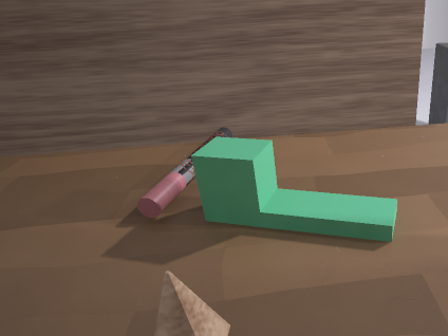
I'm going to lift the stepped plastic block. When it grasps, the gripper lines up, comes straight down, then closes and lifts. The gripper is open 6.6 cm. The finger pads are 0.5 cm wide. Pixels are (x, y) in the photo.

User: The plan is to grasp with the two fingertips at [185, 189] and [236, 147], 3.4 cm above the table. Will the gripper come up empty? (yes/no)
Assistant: no
